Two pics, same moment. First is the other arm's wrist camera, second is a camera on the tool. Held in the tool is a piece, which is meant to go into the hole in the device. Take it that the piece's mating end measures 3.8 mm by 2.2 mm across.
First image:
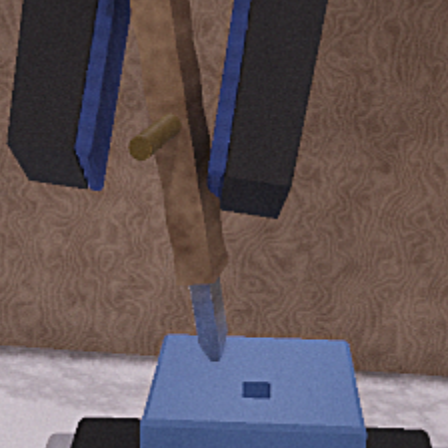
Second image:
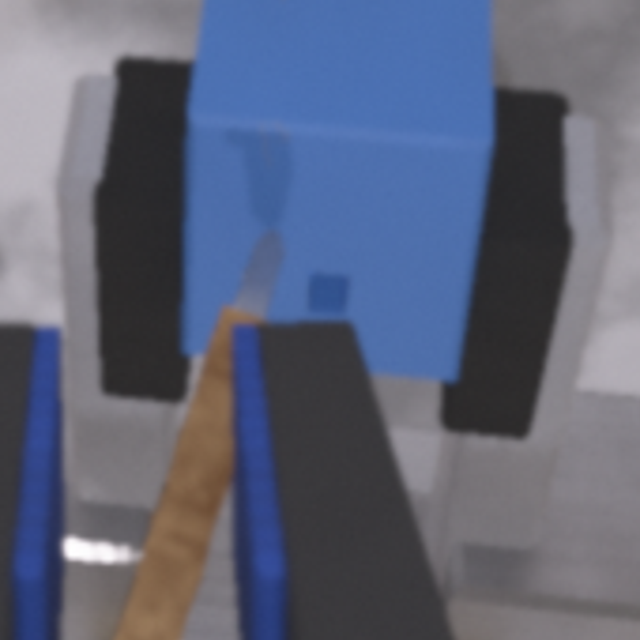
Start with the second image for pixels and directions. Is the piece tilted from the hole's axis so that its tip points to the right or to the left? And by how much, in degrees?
9.7 deg right

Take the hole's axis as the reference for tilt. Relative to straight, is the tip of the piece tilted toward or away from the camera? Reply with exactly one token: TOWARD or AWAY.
TOWARD

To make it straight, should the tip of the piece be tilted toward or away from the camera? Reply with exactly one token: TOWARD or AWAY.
AWAY

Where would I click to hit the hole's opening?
[327, 295]

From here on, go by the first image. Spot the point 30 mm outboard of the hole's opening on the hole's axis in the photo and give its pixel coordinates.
[268, 73]

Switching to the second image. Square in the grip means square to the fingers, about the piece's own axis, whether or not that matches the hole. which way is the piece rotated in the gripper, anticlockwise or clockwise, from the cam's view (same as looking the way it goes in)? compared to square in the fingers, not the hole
clockwise

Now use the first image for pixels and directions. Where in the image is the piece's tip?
[216, 358]

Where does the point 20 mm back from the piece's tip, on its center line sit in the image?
[186, 166]

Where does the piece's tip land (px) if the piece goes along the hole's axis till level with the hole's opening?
[216, 365]

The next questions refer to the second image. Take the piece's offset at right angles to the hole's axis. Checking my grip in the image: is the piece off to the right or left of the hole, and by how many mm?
Left, 4.2 mm

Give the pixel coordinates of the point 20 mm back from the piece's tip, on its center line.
[197, 476]

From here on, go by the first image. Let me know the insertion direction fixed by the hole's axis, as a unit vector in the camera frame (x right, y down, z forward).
[-0.03, 0.95, 0.32]

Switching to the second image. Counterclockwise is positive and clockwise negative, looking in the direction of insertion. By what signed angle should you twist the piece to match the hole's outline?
+11.6°

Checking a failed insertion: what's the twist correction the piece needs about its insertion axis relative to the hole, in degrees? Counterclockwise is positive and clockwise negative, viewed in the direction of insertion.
11.6°

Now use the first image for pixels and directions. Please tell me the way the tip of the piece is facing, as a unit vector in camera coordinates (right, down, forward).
[0.14, 0.92, 0.35]

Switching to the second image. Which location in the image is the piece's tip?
[272, 237]

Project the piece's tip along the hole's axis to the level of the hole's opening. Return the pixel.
[273, 228]

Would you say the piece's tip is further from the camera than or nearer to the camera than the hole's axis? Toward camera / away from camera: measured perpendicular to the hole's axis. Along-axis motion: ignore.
nearer

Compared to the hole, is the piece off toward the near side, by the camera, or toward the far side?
Toward the near side, 6.5 mm.

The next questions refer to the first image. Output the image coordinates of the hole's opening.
[256, 389]

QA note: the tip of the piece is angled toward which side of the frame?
Right

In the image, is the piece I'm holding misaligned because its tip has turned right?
Yes
